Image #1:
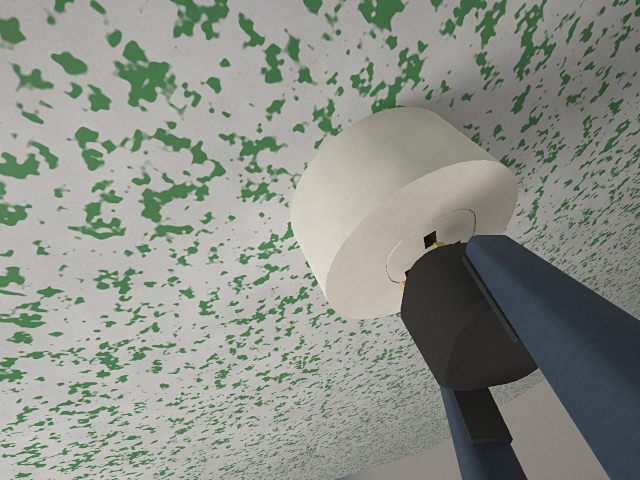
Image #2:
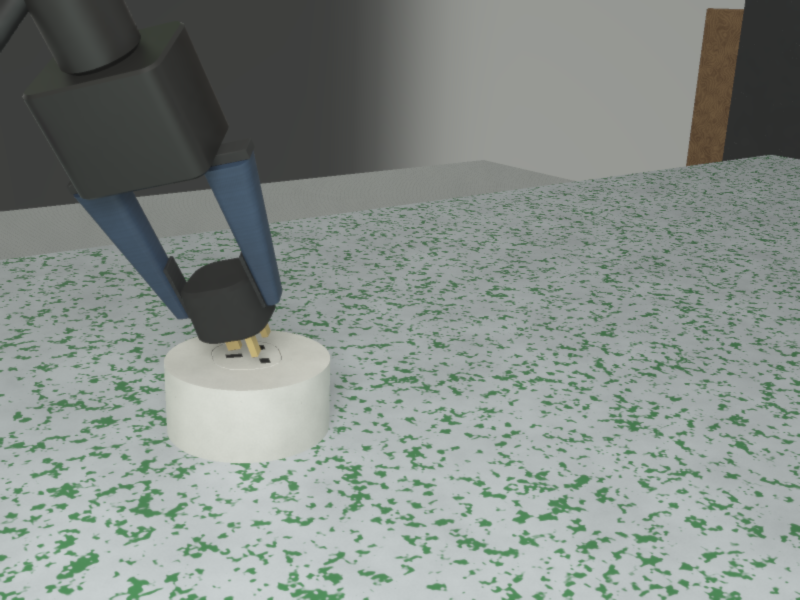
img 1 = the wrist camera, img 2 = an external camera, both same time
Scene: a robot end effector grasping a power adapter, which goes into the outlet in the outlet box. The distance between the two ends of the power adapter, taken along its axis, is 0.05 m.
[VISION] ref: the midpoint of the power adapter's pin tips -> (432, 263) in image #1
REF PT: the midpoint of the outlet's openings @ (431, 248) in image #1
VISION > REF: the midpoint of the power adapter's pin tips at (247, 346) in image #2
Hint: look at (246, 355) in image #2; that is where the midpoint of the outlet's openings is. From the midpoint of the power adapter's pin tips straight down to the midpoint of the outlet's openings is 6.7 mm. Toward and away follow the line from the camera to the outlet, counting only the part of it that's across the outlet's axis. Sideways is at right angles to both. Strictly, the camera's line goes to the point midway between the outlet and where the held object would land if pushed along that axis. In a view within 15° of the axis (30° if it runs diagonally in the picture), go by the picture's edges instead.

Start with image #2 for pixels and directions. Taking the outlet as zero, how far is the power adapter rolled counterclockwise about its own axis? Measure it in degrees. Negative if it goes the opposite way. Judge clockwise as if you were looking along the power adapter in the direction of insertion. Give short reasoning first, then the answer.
Across its leading end, its midline runs from (229, 349) to (264, 344)
Matched to the outlet, that would run from (228, 353) to (265, 340)
So it's rolled about 25° clockwise
Answer: -25

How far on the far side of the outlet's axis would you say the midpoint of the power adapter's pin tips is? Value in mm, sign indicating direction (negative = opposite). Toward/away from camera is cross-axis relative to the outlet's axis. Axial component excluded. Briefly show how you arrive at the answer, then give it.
Image #2: leading end at (247, 346), outlet at (246, 355)
Image #1: leading end at (432, 263), outlet at (431, 248)
Let g be the gap along the axis, d the offset away from image #2's camera, and s the offset to the right in image #2
s ≈ 0.4 mm
In image #2 it looks 4.8 mm out along the axis: 0.93 g + 0.37 d = 4.8
In image #1 it looks -3.6 mm across the axis (right is positive): 0.92 d - 0.38 s = -3.6
Solving: g = 6.7 mm, d = -3.7 mm
Answer: -3.7

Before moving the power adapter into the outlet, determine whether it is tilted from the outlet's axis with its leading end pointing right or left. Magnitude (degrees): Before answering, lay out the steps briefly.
Leading end at (247, 346)
30 mm back along its center line: (230, 303)
If it were straight, that would be at (246, 299)
The difference has a component of 15.7 px left
At about 1.73 px/mm, that's 15.7 / 1.73 = 9.1 mm
Its rear end leans asin(9.1 / 30) = 18° that way, so its leading end points right
Answer: 18° right

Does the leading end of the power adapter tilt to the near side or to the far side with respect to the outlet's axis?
far side

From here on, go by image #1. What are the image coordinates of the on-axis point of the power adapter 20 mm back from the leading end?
(456, 291)

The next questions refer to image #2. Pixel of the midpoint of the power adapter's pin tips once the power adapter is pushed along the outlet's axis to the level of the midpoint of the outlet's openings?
(247, 357)

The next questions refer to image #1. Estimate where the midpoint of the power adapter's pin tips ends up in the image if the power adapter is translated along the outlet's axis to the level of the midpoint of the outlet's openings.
(424, 252)
